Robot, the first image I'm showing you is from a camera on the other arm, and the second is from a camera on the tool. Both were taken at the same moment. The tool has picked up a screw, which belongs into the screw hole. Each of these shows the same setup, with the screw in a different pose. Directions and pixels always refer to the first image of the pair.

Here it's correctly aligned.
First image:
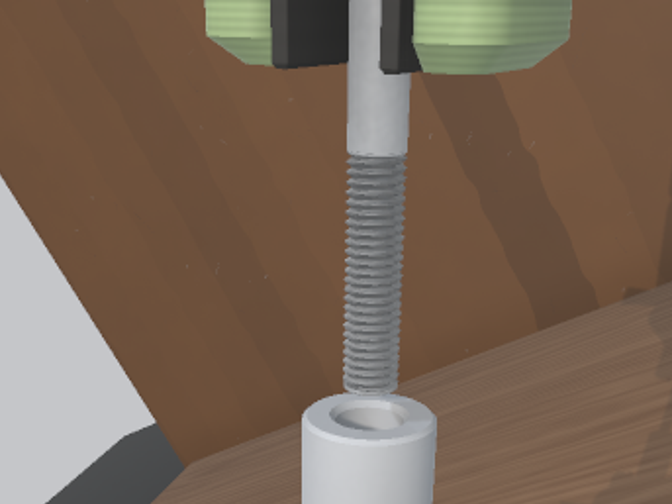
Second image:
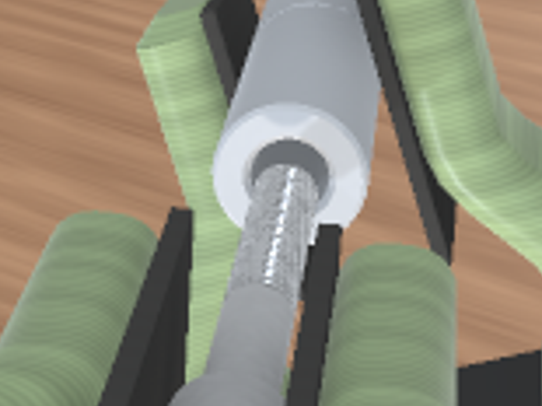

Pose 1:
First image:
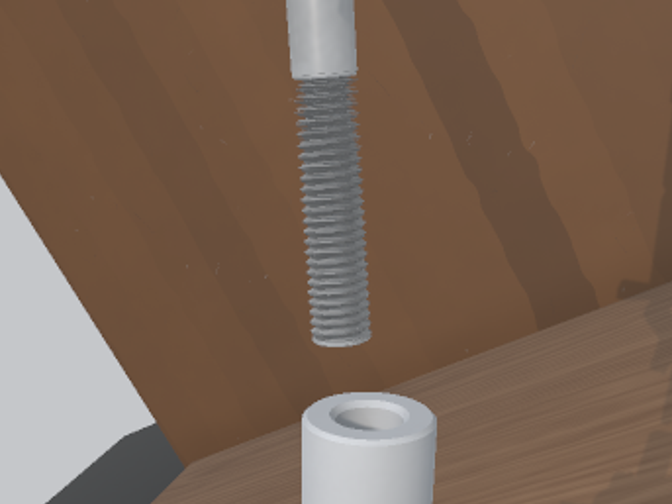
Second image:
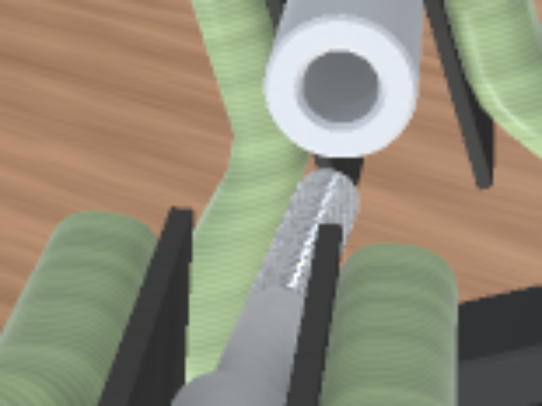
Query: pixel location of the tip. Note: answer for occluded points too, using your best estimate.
(341, 339)

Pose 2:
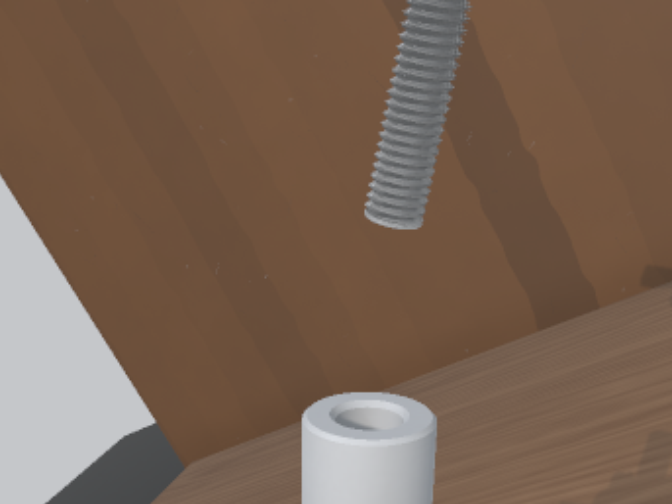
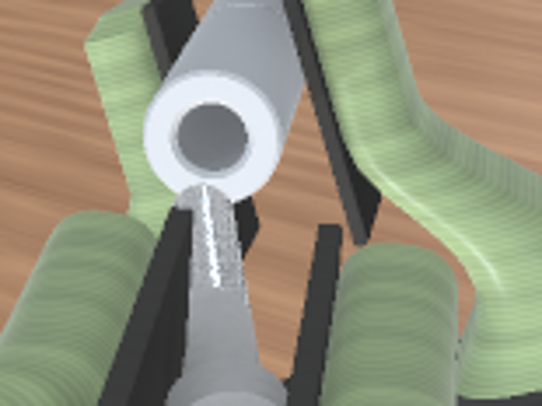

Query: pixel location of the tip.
(392, 220)
